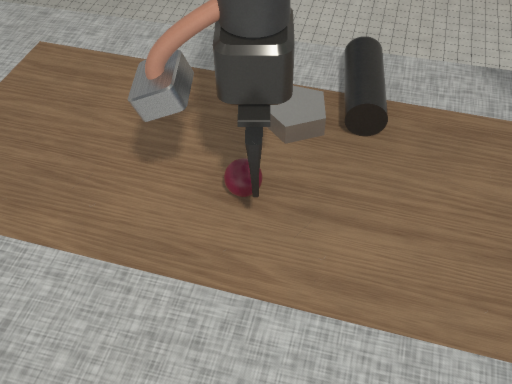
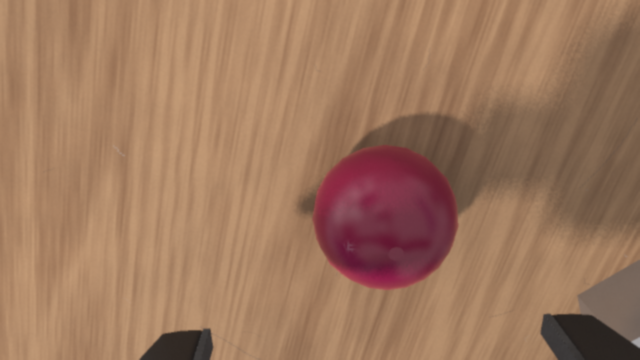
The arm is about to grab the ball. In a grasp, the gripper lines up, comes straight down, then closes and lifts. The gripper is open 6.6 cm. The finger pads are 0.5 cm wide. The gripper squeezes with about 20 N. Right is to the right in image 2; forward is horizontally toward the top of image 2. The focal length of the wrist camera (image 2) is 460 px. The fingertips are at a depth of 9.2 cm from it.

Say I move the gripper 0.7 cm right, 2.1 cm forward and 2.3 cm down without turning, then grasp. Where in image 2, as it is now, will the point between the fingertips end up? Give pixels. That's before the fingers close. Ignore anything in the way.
[398, 190]

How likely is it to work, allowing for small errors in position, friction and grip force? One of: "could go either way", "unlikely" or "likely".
could go either way
